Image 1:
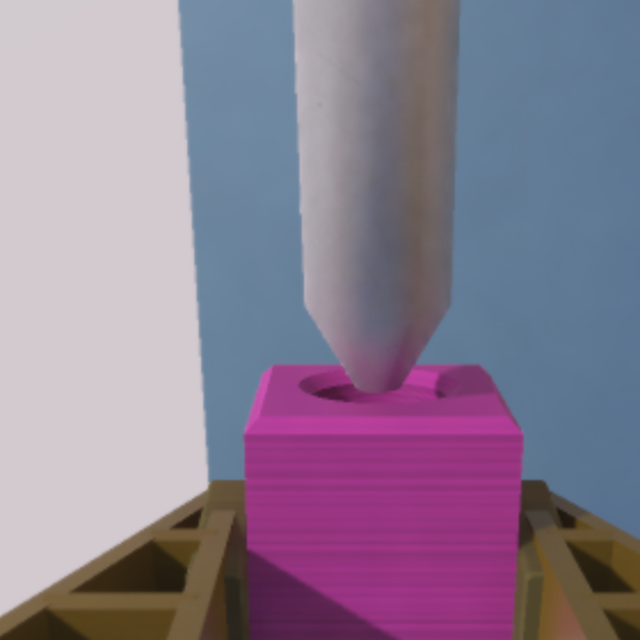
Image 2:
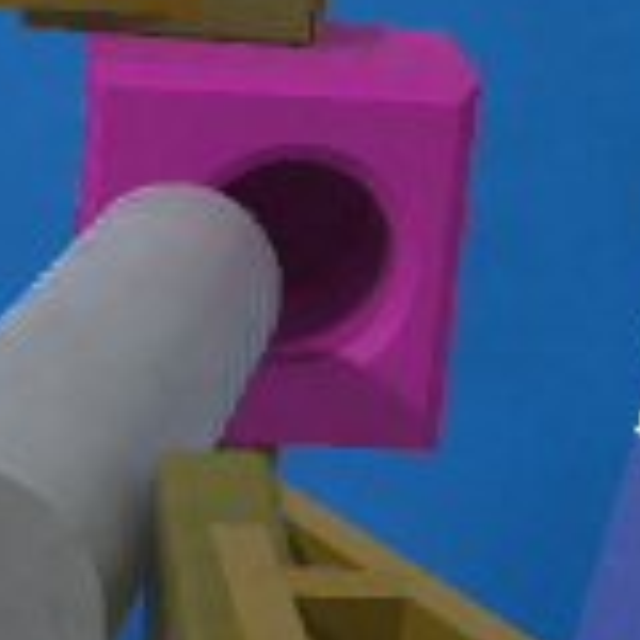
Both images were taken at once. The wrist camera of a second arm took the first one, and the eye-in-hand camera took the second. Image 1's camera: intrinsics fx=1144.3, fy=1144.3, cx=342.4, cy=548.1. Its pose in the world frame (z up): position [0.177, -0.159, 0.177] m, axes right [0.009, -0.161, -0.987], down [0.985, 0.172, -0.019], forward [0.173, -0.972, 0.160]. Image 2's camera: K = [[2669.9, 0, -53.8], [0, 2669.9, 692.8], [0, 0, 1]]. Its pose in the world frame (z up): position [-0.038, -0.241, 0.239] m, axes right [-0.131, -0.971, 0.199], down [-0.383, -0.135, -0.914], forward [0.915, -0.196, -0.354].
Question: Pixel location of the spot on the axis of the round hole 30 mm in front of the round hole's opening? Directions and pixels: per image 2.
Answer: [317, 364]

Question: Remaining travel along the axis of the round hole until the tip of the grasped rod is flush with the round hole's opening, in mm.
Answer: 2.0 mm

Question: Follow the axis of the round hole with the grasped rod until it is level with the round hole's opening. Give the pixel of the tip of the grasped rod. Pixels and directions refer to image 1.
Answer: [378, 399]

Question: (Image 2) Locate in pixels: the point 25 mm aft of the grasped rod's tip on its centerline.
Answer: [145, 330]

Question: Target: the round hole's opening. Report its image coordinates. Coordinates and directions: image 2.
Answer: [292, 268]

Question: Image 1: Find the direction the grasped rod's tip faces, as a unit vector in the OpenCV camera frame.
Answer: [0.02, 0.86, 0.51]

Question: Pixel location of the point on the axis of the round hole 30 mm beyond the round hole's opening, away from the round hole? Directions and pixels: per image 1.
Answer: [382, 142]

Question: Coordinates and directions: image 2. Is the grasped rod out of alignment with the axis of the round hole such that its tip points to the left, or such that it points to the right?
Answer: Right

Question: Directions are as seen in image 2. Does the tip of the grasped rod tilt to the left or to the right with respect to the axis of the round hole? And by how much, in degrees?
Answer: 10° right

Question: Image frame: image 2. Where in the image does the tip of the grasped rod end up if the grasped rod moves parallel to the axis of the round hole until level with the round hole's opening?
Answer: [192, 257]

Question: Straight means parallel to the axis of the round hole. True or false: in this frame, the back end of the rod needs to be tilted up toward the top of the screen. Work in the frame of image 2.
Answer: False

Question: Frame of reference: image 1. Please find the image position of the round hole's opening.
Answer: [379, 384]

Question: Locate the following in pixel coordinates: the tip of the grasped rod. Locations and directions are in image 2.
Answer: [192, 263]

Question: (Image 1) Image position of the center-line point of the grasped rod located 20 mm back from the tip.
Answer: [377, 221]

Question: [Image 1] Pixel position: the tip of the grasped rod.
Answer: [378, 383]

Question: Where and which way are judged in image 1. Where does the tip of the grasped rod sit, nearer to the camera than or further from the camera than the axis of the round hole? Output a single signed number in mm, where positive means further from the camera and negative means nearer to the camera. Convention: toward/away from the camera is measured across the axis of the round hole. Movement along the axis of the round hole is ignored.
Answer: -8.6
